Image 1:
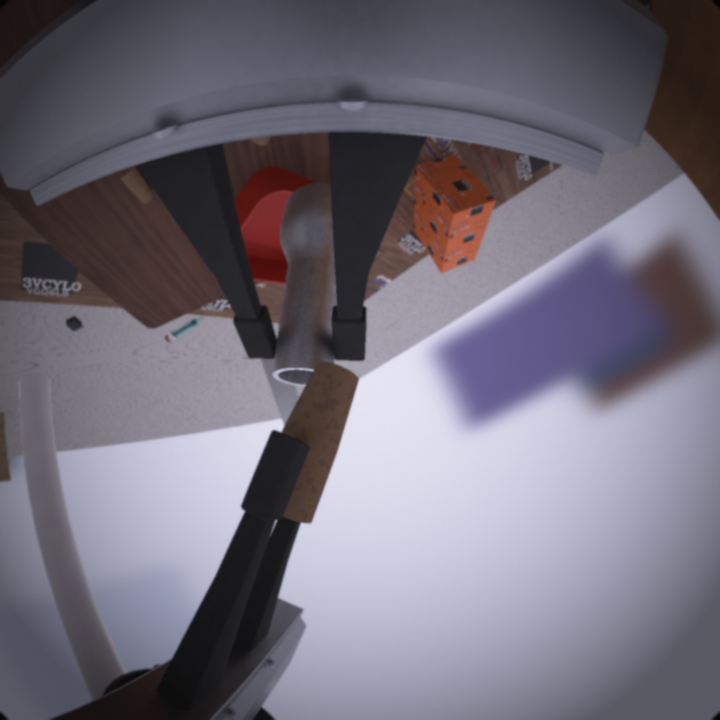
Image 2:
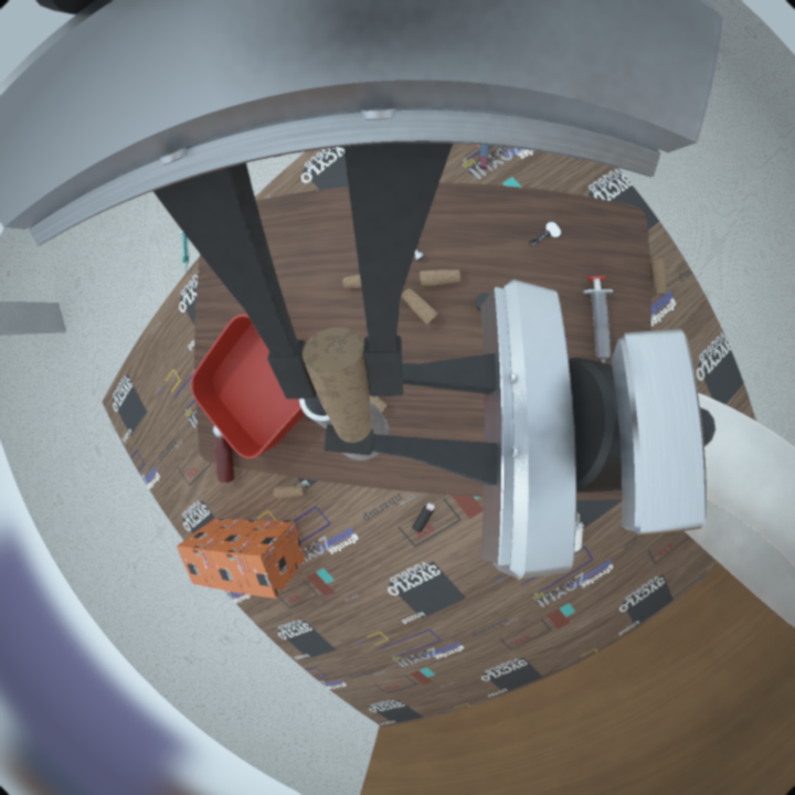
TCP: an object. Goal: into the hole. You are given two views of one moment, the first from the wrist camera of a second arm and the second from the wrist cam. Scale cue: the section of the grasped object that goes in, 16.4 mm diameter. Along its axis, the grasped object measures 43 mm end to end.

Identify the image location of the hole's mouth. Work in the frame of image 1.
(303,377)

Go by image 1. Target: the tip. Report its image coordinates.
(337,372)

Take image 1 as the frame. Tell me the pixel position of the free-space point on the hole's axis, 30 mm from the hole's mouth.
(297,467)

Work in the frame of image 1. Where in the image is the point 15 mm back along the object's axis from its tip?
(318,419)

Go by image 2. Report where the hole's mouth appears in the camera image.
(324,395)

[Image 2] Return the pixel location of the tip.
(353,427)

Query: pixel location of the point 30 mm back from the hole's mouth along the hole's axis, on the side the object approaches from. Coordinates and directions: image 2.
(297,367)

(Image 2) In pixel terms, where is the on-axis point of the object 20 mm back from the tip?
(345,396)

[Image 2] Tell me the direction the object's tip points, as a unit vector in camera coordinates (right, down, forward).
[0.03, 0.58, 0.82]

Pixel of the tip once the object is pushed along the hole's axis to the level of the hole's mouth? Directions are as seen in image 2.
(354,428)

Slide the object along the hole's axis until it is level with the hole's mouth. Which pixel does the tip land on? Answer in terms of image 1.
(338,365)

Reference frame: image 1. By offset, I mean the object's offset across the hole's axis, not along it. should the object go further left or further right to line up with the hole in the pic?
further left

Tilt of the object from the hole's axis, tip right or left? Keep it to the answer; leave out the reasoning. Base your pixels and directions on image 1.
right

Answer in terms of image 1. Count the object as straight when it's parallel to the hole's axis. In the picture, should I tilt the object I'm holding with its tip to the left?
Yes

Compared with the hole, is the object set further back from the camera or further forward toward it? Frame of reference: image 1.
Further forward

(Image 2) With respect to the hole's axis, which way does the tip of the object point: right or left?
left
